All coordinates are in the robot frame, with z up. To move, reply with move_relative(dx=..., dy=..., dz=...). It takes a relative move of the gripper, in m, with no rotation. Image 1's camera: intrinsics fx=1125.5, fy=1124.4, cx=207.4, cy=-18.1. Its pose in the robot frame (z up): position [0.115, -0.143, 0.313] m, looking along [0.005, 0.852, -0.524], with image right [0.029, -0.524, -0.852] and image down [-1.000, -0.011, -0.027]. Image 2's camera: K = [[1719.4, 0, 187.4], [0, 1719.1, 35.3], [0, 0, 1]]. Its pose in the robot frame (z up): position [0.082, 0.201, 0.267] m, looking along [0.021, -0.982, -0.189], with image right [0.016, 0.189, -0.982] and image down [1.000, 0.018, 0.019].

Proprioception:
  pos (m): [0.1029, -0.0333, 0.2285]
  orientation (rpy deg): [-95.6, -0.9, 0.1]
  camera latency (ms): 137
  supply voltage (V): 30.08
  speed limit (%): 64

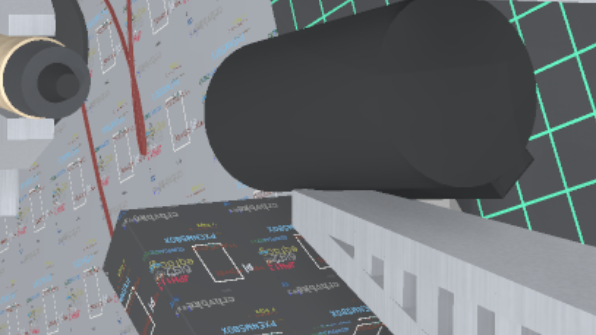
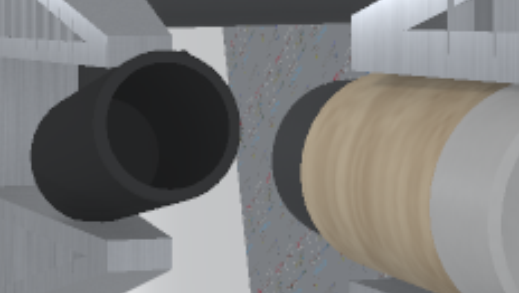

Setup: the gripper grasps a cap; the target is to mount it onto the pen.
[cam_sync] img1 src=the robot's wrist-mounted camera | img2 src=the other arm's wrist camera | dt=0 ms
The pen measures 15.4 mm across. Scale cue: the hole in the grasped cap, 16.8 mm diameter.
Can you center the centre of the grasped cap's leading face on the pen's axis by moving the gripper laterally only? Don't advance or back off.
move_relative(dx=-0.0022, dy=0.0005, dz=0.0050)

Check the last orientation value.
[-95.6, -0.9, 0.1]
